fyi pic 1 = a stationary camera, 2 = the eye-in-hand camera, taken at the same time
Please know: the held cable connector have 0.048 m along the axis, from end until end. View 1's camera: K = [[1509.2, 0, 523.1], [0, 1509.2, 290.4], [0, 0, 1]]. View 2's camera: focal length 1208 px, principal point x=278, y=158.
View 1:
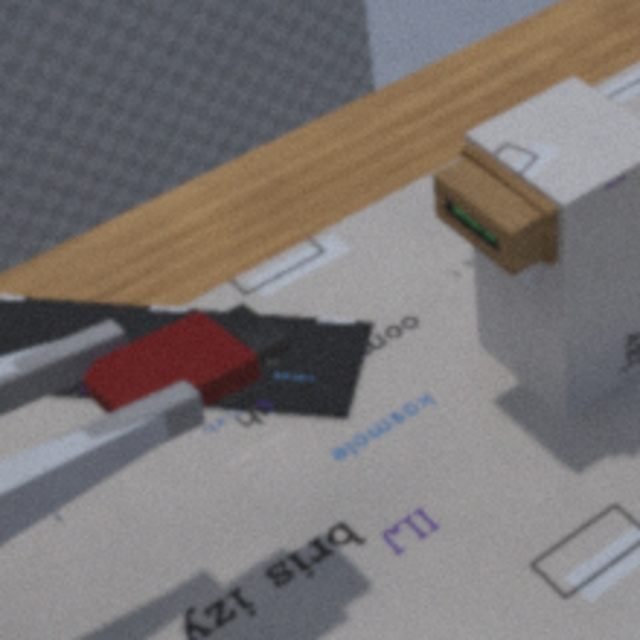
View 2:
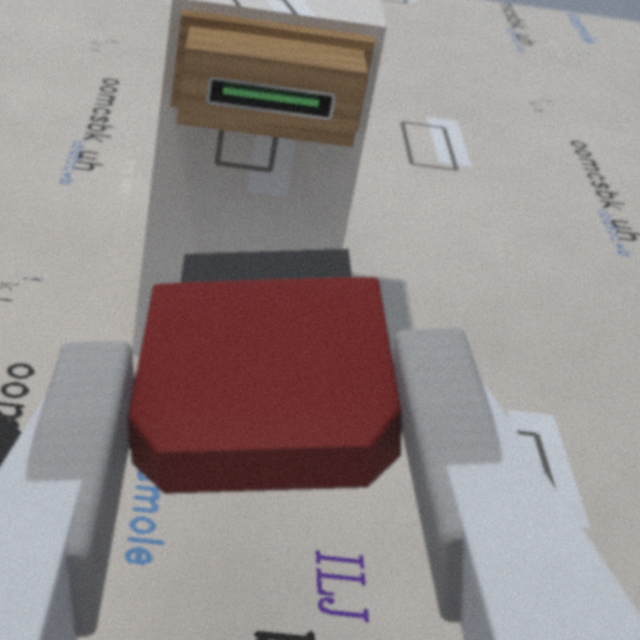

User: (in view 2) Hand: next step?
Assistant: Swing the held cable connector's tail end 4° to the far side, pivoting on its tip. Turn it 10° clockwise, as seen from its tail end. Move the held cable connector 3.9 mm to the far side. Then guide it straight in.
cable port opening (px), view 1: x=471, y=225
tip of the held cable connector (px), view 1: x=267, y=325
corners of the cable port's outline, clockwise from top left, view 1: x=445, y=198, x=497, y=239, x=498, y=252, x=446, y=211
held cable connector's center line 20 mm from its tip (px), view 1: x=201, y=357
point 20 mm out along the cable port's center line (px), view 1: x=416, y=256
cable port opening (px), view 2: x=270, y=98
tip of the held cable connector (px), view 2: x=266, y=263
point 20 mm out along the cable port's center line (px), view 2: x=270, y=142
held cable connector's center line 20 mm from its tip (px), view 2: x=266, y=336
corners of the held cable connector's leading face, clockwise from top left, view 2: x=184, y=252, x=348, y=247, x=349, y=274, x=186, y=279
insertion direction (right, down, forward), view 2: [0.00, -0.44, 0.90]
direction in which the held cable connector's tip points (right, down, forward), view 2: [0.00, -0.38, 0.92]
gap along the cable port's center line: 68.3 mm
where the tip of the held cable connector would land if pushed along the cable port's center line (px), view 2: x=270, y=80
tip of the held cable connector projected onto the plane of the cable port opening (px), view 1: x=469, y=213
